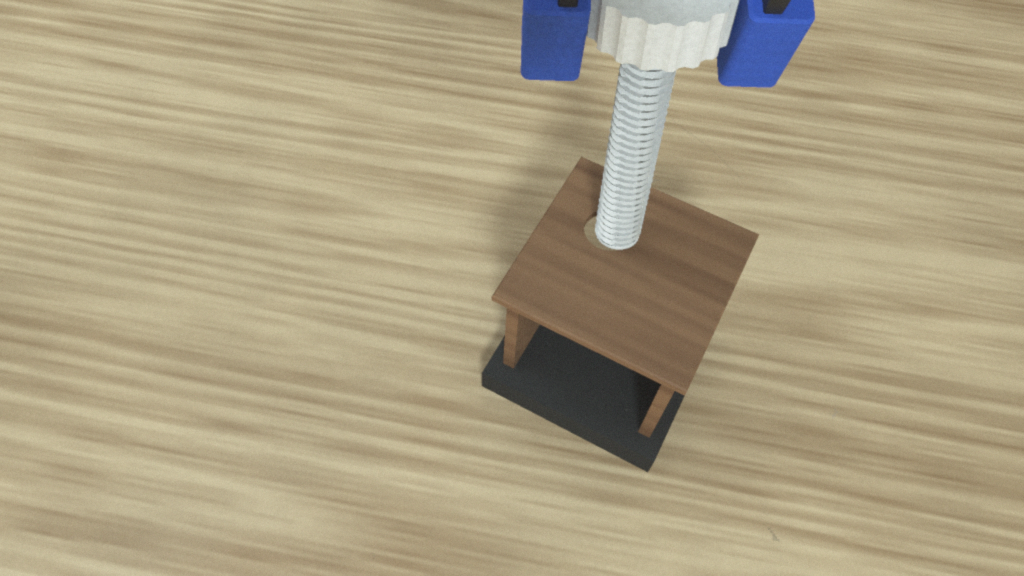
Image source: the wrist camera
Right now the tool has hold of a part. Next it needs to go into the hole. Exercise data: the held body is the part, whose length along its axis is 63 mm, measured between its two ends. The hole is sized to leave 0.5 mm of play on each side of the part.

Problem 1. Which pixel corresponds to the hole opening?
(608, 229)
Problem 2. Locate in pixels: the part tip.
(617, 233)
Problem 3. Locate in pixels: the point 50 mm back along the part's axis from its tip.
(651, 46)
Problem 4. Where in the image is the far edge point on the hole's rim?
(614, 210)
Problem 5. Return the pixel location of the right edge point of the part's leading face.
(638, 237)
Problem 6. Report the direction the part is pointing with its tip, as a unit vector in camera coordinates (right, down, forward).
[-0.01, 0.58, 0.82]
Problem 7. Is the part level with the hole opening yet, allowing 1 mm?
Yes
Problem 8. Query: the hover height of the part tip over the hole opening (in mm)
0.6 mm
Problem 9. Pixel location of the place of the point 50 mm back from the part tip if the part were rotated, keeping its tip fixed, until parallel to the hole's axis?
(661, 64)
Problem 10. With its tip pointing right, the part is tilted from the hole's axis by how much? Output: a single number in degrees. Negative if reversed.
3
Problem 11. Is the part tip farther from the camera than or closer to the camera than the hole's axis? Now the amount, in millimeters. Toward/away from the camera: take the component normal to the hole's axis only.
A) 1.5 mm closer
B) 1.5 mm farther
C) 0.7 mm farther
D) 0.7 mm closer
D
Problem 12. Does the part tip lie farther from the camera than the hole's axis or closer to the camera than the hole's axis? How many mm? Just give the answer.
Closer, 0.7 mm
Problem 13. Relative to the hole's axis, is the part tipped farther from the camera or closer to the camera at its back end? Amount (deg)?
Farther, 5°
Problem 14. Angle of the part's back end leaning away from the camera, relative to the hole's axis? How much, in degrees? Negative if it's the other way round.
5
